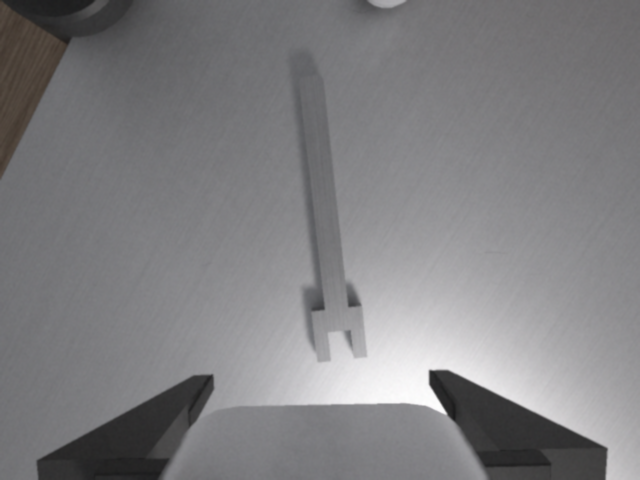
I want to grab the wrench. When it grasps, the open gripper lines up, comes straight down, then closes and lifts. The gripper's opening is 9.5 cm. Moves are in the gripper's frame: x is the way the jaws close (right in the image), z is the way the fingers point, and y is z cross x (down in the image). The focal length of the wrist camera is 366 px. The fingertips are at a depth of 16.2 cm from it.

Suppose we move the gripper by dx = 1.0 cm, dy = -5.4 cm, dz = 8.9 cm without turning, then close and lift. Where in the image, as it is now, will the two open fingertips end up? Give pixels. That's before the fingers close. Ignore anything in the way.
(262, 240) and (403, 237)

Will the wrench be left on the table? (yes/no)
no

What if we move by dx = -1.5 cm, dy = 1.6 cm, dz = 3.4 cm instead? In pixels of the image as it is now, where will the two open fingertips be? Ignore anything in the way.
(206, 380) and (381, 376)

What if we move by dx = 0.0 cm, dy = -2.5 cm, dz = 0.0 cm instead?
(211, 325) and (428, 321)
